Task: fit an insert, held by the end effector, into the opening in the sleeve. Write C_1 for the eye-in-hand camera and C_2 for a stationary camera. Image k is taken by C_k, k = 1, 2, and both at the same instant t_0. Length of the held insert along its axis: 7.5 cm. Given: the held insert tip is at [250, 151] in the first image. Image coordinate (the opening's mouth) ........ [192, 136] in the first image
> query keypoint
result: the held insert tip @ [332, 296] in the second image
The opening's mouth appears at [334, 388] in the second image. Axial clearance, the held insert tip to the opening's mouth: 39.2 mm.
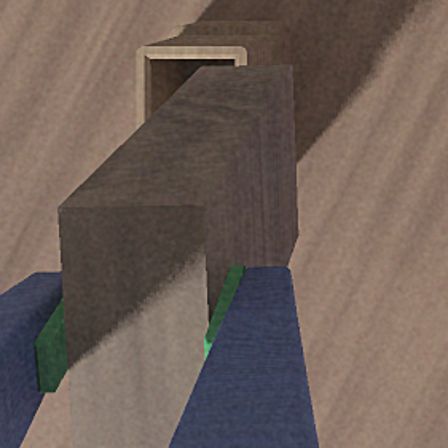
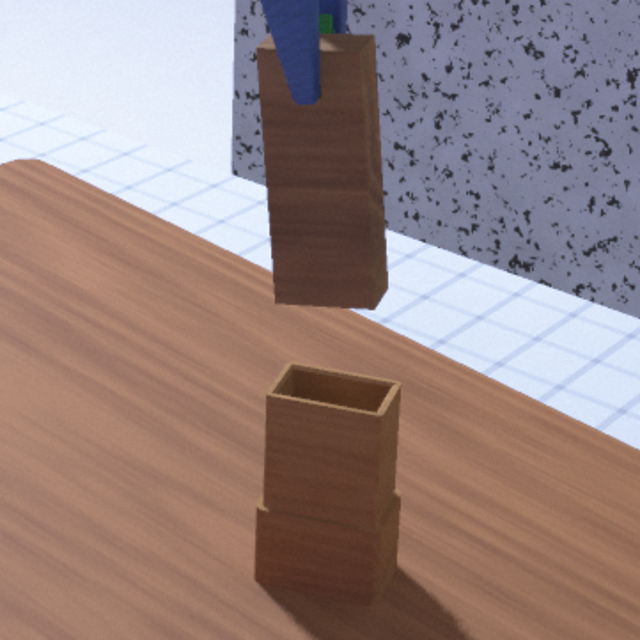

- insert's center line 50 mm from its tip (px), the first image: [187, 256]
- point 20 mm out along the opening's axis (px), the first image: [171, 152]
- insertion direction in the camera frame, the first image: [-0.01, -0.02, 1.00]
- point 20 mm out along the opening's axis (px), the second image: [337, 328]
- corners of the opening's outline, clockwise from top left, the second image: [294, 366], [391, 384], [376, 410], [275, 392]
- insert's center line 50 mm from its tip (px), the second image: [321, 129]
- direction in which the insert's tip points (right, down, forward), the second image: [0.05, 0.94, 0.33]
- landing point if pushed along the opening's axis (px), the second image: [326, 417]
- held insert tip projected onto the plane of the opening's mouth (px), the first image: [277, 121]
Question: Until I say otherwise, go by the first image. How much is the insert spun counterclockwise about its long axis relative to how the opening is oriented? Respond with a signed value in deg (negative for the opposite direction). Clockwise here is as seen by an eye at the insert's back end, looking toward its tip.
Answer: +1.1
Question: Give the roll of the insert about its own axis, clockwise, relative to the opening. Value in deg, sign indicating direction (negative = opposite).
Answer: -1.1
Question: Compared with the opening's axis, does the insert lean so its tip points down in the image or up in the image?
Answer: up
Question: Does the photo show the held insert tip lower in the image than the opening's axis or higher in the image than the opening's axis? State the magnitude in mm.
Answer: higher, 3.1 mm
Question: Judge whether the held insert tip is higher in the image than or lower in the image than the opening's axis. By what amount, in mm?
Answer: higher, 3.1 mm
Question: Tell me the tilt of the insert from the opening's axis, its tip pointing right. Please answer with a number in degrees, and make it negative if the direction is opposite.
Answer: +1.1
